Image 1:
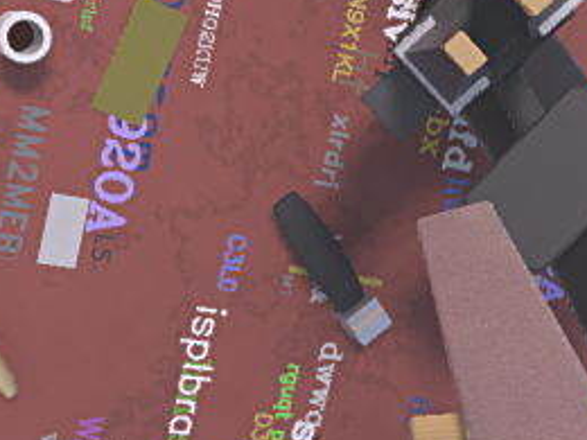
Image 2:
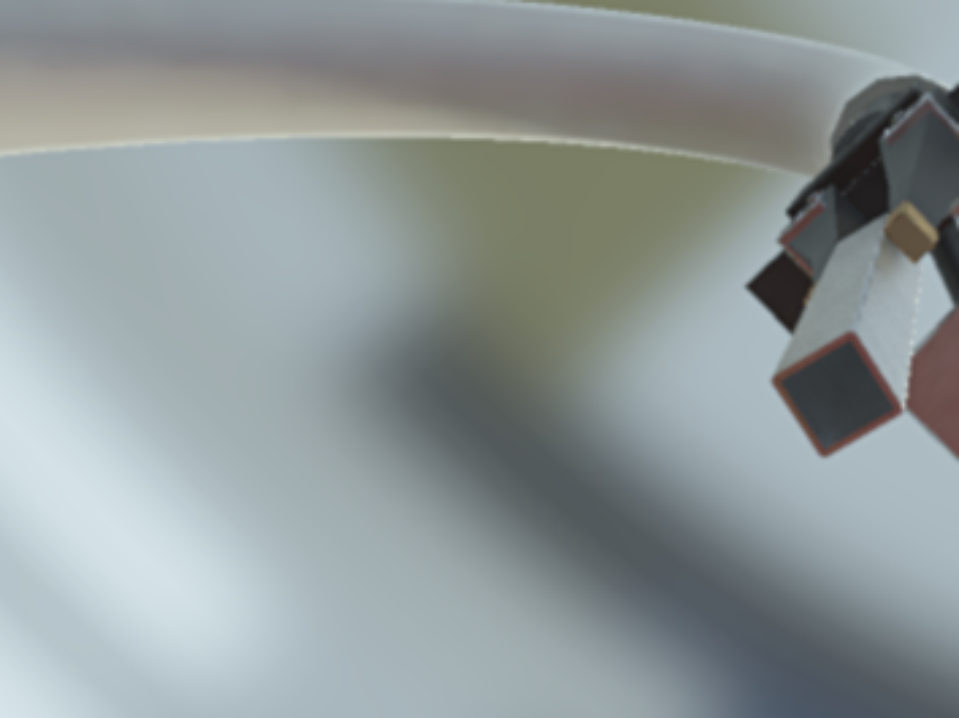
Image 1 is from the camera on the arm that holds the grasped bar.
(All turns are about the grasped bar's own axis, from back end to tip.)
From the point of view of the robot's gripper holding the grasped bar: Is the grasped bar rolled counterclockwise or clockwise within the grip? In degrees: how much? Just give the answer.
12 degrees counterclockwise
